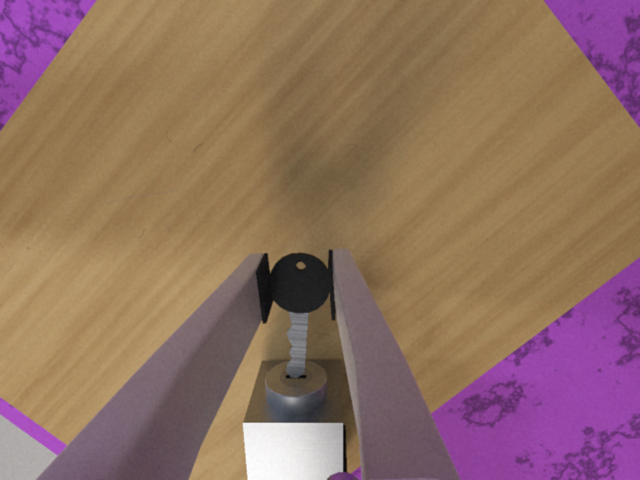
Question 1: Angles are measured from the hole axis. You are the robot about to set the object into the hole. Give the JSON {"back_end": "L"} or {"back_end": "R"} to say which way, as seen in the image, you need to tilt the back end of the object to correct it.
{"back_end": "L"}

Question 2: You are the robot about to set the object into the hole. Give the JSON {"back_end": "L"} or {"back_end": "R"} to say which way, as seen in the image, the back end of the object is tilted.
{"back_end": "R"}

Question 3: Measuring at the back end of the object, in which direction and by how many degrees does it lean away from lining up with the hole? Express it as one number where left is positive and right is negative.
-5°

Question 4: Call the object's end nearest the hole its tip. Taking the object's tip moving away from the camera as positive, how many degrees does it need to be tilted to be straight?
3°

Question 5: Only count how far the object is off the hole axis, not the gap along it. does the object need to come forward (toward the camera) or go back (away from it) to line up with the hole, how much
back, 4 mm

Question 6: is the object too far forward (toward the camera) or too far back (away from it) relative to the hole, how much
too far forward, 4 mm

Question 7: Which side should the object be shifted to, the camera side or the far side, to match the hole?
The far side, 4 mm.

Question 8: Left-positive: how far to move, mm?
-1 mm

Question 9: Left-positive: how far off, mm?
1 mm
